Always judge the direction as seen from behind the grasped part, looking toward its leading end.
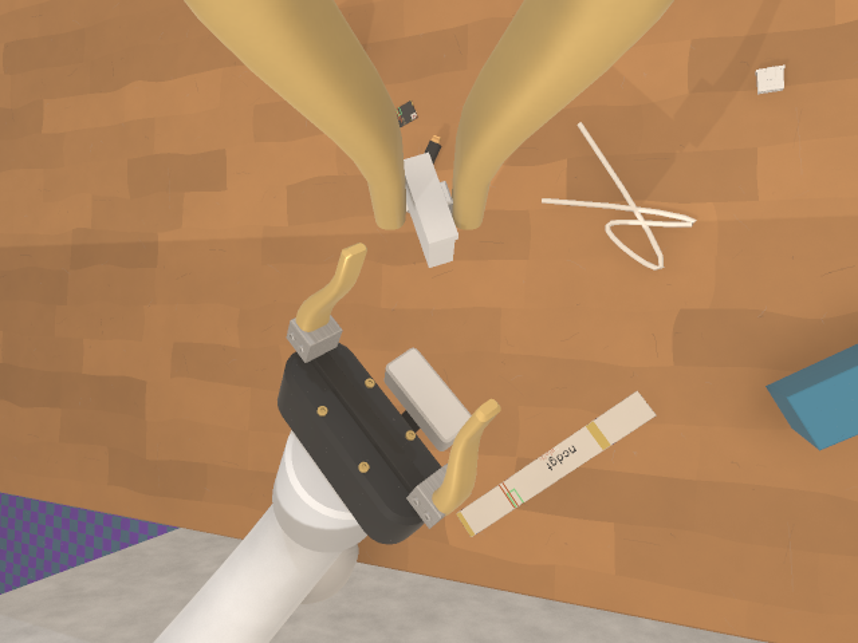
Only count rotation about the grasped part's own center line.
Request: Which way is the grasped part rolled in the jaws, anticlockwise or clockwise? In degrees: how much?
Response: Anticlockwise, 18.1°
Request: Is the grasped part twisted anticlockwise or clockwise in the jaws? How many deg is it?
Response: Anticlockwise, 18.1°
